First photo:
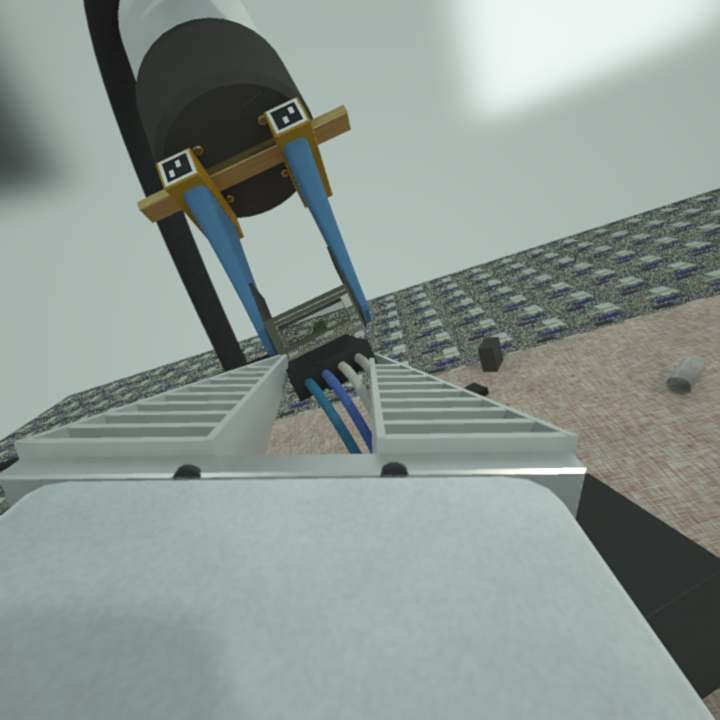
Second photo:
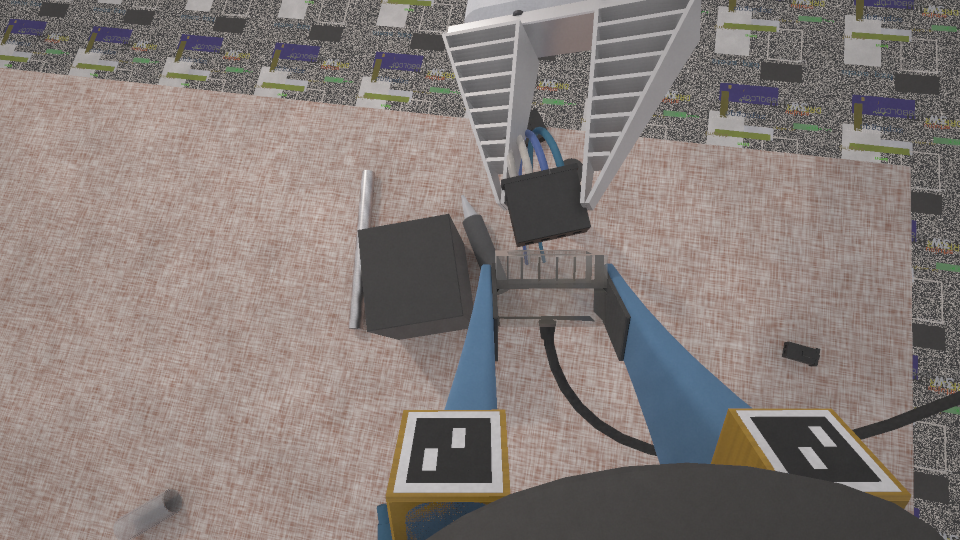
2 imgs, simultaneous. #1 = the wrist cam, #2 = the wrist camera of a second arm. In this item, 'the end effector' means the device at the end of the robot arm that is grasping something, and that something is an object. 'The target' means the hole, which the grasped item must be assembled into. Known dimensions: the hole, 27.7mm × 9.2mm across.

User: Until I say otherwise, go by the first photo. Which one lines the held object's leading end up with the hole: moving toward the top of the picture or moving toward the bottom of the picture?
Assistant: Up

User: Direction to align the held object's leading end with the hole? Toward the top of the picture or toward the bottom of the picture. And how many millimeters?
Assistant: 14 mm up

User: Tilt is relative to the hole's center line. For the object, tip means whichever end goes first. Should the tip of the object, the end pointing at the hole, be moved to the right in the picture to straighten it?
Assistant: Yes

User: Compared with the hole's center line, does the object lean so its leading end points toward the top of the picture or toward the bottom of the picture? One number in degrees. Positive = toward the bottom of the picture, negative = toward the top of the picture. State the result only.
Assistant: -9

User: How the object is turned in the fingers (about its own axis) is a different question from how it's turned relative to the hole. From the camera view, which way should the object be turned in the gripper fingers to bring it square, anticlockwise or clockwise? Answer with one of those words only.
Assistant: clockwise

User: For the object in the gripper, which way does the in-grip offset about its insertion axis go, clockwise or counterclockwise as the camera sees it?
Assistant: counterclockwise

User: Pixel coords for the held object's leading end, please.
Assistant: (319, 358)

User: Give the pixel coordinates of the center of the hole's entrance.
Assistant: (313, 322)

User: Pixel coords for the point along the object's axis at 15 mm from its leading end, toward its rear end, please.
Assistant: (327, 365)

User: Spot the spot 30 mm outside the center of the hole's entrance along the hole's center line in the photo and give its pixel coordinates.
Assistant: (302, 312)

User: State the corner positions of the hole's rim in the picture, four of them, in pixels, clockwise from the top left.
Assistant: (276, 326), (340, 296), (350, 318), (286, 348)

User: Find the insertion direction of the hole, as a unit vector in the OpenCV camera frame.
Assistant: [0.01, 0.01, 1.00]

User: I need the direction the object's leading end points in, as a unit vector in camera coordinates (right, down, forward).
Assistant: [-0.30, -0.15, 0.94]

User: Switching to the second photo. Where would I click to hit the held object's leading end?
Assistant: (553, 237)

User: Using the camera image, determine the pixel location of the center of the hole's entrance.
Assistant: (548, 252)

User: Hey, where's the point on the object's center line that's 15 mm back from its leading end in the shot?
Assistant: (543, 199)

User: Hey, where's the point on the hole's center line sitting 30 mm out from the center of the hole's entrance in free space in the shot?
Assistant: (549, 162)

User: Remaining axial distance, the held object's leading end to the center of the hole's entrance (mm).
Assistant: 4 mm

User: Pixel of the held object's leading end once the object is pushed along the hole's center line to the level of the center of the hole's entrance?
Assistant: (553, 248)

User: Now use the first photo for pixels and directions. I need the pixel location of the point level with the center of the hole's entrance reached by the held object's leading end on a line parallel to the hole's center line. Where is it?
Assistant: (320, 358)
